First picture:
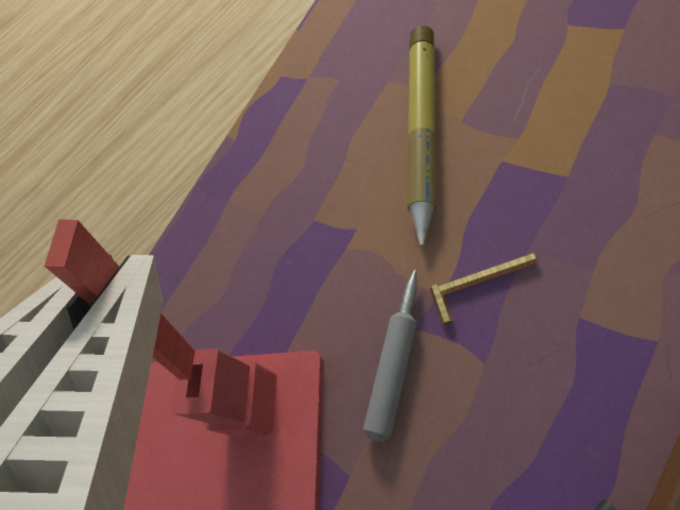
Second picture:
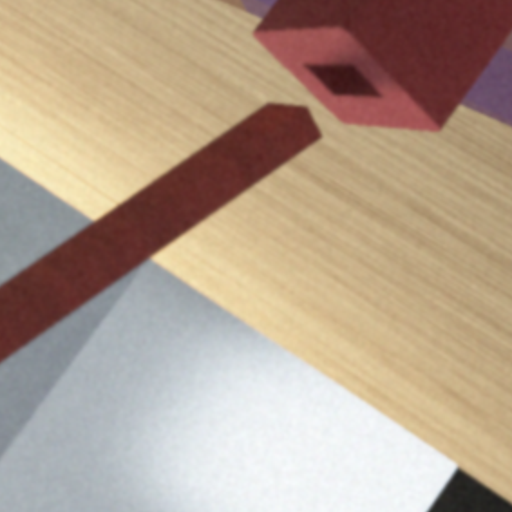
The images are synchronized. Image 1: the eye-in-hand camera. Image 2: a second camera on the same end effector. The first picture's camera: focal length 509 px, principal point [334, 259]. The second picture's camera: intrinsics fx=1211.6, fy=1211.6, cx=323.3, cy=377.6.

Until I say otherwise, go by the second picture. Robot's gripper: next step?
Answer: Swing the gripped rectangular peg's rear end 18° right and 6° away from the camera, pivoting on its leading end. Shift the gripped rectangular peg 1 mm right and 3 mm towards the camera. Then slide it straight in.
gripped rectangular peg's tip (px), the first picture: [187, 365]
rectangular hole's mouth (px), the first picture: [194, 380]
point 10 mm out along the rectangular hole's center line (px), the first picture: [173, 373]
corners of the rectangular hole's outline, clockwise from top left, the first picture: [190, 364], [203, 363], [198, 397], [185, 397]
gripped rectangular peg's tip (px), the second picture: [295, 119]
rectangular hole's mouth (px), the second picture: [342, 80]
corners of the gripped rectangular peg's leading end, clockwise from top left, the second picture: [268, 102], [307, 105], [323, 136], [283, 131]
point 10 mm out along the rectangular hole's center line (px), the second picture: [278, 168]
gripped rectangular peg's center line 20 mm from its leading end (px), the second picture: [119, 240]
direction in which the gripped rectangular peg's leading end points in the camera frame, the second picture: [0.77, -0.59, 0.24]
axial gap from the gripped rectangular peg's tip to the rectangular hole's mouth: 5 mm
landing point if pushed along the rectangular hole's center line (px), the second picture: [324, 79]
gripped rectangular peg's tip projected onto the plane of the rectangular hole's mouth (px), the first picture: [196, 369]
